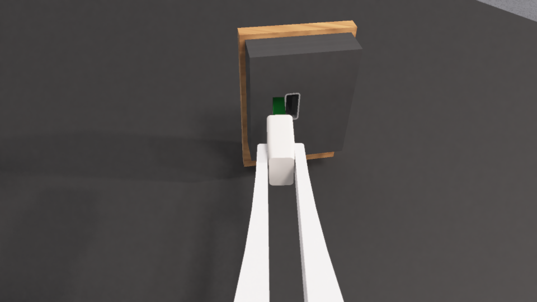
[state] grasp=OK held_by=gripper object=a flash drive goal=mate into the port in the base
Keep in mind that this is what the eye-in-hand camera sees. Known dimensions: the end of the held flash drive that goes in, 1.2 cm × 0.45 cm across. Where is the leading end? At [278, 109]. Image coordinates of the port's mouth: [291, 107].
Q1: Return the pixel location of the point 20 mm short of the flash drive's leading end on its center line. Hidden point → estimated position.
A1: [280, 144]

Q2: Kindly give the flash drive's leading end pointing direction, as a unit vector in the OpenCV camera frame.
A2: [-0.01, -0.69, 0.72]

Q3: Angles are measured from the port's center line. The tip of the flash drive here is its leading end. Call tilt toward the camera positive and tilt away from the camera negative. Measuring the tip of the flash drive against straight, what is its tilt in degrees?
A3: -3°

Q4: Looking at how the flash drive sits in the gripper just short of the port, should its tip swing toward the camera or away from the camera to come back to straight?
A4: Its tip should swing 3° toward the camera.

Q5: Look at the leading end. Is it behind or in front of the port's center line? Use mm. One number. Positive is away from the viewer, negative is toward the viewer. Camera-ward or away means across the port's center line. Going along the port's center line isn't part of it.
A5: -8.8

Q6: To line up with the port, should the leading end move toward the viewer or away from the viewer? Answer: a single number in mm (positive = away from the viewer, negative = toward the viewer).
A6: 8.8

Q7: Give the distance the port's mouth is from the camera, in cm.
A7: 16.6 cm

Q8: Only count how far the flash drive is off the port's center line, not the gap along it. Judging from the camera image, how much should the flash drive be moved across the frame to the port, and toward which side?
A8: 5.3 mm toward the right

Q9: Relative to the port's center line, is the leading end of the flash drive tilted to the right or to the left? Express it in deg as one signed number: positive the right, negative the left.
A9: 9

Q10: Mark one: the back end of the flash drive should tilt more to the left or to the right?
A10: right

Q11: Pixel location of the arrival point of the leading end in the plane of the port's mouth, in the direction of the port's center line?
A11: [274, 95]
